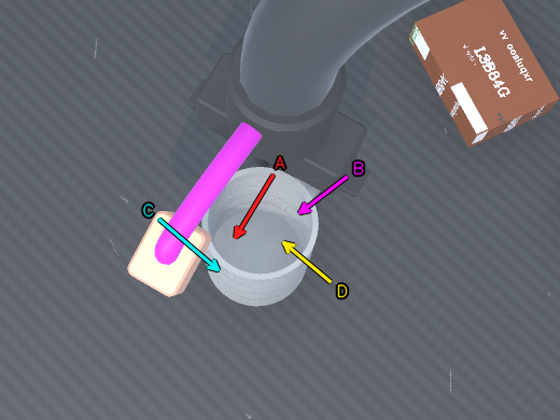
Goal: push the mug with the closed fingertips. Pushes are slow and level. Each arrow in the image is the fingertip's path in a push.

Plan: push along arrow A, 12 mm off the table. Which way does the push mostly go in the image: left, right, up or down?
down

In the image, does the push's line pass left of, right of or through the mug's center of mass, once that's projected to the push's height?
Left of it

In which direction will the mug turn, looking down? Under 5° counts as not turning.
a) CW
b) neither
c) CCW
c
